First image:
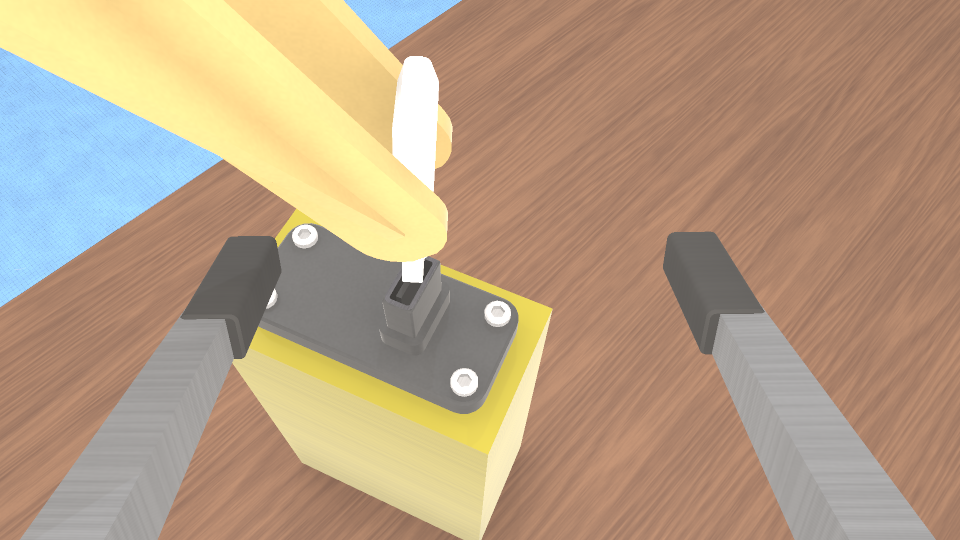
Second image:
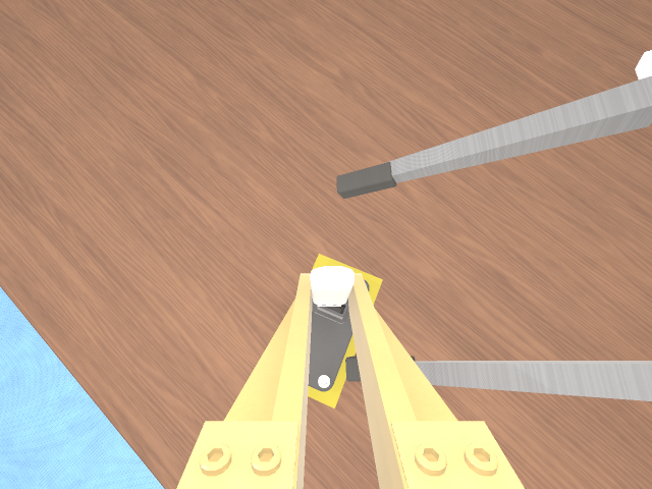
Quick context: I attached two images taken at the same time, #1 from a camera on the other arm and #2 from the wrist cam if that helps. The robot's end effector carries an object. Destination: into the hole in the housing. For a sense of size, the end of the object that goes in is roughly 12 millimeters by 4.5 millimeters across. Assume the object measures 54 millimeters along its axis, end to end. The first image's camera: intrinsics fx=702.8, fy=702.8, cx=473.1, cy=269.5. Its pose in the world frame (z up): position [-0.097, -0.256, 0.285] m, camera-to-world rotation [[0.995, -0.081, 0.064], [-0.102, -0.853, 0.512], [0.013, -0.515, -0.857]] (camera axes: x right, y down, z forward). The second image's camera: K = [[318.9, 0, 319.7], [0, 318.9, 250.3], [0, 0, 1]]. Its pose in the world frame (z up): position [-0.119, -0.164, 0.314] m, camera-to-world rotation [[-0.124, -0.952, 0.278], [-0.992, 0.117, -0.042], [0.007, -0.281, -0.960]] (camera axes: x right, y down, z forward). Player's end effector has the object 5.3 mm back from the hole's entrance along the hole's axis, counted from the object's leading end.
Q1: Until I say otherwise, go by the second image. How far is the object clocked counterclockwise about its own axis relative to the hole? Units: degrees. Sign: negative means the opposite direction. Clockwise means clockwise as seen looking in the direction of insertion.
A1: 22.9
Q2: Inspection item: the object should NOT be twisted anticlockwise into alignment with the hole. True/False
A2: True
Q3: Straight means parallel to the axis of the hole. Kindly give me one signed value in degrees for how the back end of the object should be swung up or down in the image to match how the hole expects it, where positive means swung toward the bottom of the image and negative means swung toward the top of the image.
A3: +3.8°
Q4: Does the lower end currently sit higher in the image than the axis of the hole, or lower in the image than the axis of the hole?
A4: higher
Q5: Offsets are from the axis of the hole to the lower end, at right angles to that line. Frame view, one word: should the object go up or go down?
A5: down
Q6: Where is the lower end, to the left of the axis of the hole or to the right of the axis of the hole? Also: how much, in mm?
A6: 2.2 mm left
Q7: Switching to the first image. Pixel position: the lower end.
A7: [414, 259]
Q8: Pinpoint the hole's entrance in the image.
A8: [411, 280]
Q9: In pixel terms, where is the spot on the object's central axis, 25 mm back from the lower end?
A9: [415, 190]
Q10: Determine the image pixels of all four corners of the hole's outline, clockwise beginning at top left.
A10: [413, 254], [433, 262], [408, 306], [388, 298]
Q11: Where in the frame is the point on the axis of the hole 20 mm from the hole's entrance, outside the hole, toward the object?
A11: [405, 230]
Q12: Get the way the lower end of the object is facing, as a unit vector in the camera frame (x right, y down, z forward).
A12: [-0.08, 0.52, 0.85]
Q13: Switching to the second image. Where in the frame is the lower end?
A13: [329, 302]
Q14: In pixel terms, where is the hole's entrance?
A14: [333, 305]
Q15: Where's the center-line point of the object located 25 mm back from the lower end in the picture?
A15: [330, 291]
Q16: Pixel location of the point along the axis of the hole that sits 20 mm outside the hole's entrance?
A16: [335, 300]
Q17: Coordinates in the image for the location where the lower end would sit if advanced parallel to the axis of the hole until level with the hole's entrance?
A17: [328, 303]
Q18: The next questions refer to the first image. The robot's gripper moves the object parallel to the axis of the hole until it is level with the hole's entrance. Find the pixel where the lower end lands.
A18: [415, 271]
